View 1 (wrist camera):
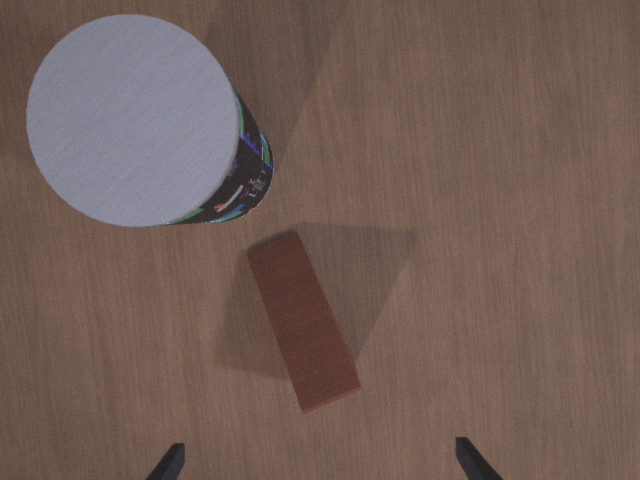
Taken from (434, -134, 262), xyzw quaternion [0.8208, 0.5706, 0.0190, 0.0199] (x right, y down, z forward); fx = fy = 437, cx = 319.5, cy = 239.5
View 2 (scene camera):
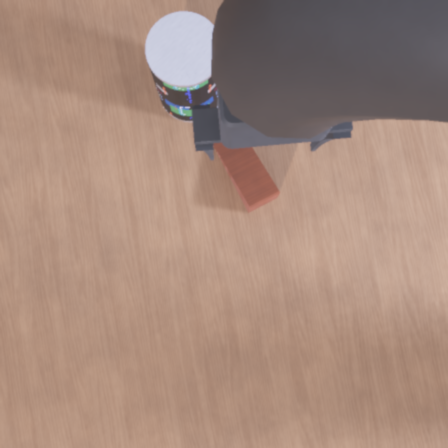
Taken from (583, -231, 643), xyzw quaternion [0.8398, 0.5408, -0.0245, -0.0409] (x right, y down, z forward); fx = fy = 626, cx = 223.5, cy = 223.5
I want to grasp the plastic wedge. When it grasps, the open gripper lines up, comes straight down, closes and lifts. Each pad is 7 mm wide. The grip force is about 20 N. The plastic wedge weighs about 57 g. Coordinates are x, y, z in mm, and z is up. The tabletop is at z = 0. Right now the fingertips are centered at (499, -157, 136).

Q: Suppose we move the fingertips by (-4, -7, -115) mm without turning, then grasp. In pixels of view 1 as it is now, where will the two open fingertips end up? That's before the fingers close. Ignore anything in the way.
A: (233, 338) and (376, 335)

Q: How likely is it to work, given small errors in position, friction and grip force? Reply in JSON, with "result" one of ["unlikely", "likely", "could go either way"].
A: {"result": "could go either way"}

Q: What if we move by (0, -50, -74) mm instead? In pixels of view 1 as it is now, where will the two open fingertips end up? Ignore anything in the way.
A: (133, 402) and (305, 398)

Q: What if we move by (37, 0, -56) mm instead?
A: (256, 460) and (442, 456)

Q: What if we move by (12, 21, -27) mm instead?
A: (274, 420) and (497, 416)

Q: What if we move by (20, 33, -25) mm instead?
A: (315, 432) and (540, 427)

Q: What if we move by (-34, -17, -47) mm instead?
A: (147, 325) and (348, 321)
